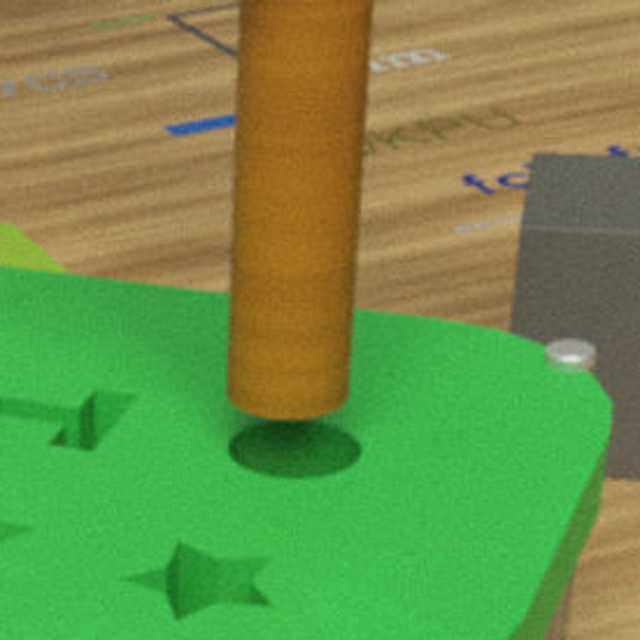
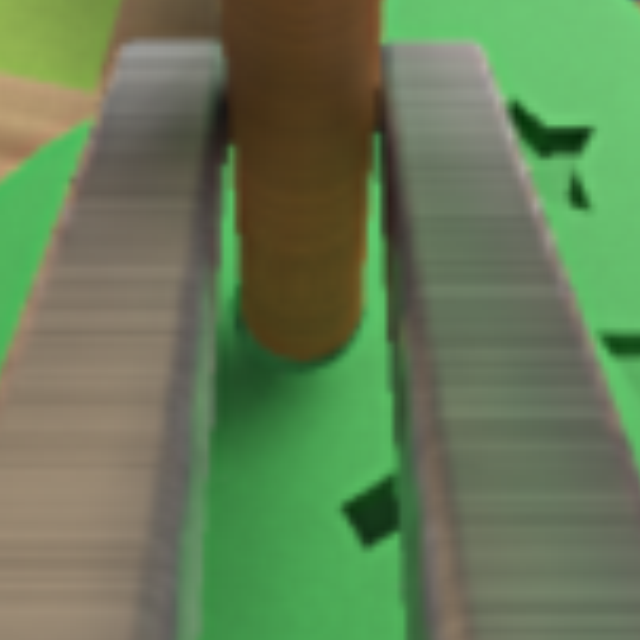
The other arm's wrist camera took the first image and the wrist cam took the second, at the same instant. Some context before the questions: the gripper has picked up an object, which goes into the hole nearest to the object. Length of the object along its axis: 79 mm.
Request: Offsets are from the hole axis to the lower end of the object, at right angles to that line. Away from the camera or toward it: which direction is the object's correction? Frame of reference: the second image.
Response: Away from the camera.
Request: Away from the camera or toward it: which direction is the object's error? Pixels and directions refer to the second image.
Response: Toward the camera.
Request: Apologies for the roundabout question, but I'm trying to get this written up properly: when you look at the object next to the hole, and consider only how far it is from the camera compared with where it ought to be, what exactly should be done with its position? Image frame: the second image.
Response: Move it farther from the camera
